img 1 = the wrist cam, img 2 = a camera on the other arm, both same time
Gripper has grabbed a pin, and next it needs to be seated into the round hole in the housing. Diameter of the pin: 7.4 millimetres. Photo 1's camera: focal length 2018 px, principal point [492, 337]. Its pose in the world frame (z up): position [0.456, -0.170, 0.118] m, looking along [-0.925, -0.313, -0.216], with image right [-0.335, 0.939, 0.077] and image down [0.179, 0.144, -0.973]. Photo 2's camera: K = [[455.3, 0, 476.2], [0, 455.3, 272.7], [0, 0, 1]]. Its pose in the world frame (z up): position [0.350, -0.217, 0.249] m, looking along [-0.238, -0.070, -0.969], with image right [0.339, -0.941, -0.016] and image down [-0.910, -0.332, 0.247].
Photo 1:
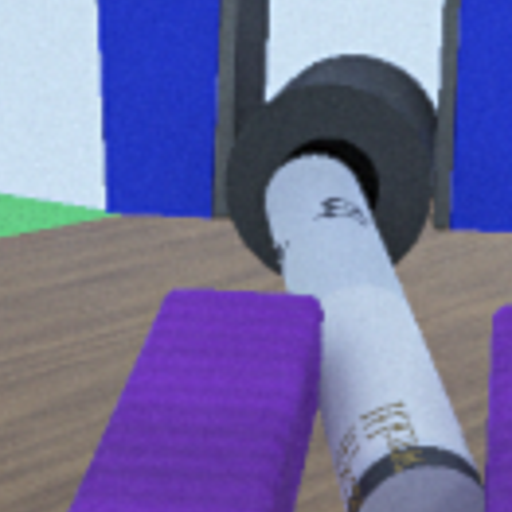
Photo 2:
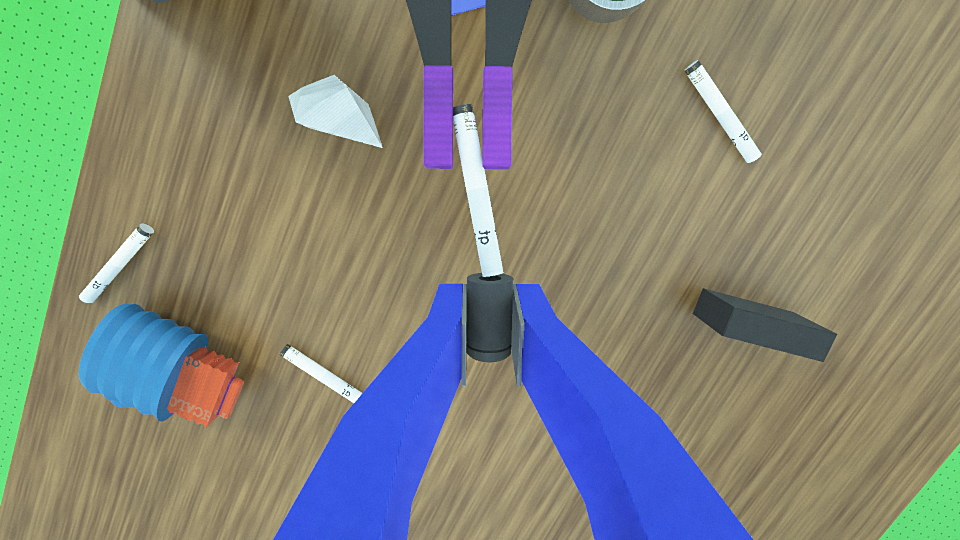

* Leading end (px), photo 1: [313, 201]
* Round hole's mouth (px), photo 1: [328, 187]
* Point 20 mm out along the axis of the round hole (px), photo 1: [303, 229]
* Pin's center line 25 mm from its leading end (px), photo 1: [350, 311]
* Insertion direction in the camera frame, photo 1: [0.01, -0.22, 0.98]
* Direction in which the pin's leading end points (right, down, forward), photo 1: [-0.18, -0.36, 0.92]
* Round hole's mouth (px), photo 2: [490, 278]
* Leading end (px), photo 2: [493, 274]
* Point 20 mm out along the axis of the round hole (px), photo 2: [491, 221]
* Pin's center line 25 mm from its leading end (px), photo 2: [479, 204]
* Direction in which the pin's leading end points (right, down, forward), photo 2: [0.19, 0.98, 0.11]
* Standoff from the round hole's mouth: 1 mm
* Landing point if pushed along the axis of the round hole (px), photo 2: [493, 277]
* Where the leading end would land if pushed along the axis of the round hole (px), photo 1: [314, 199]
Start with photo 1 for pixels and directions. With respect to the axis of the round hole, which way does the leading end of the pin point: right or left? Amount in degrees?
11 degrees left
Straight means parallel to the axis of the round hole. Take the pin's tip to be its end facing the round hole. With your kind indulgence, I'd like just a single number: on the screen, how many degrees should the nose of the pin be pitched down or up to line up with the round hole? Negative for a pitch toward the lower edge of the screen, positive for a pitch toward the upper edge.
-8°
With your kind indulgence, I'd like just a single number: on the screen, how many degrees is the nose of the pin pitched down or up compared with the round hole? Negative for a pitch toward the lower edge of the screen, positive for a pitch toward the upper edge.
+8°
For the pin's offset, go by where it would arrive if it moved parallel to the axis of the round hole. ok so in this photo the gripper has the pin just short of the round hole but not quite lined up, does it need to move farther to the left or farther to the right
farther to the right
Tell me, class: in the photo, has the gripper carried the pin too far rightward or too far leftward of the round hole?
It has carried it too far leftward.
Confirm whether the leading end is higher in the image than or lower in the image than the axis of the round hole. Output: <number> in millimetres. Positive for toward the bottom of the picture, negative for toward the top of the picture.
+1
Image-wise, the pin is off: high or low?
Low
